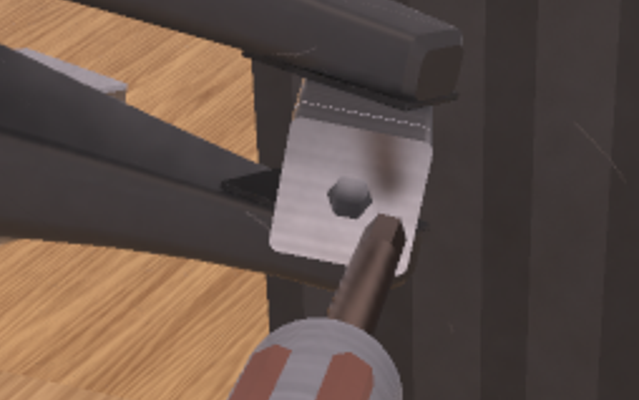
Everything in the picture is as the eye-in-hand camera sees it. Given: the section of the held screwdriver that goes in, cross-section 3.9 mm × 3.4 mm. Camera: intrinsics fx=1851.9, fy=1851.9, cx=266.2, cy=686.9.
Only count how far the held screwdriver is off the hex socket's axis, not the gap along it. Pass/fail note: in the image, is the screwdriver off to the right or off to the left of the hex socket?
Off to the right
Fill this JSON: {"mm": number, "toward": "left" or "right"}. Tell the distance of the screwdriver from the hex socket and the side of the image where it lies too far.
{"mm": 3.6, "toward": "right"}
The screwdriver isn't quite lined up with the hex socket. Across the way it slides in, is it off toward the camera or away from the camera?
away
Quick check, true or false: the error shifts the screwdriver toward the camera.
False
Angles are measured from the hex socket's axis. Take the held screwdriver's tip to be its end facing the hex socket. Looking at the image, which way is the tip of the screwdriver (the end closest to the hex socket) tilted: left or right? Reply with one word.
right
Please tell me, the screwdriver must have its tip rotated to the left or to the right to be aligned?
To the left.
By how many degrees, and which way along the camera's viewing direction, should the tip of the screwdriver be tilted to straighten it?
3° toward the camera
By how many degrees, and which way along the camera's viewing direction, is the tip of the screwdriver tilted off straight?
3° away from the camera
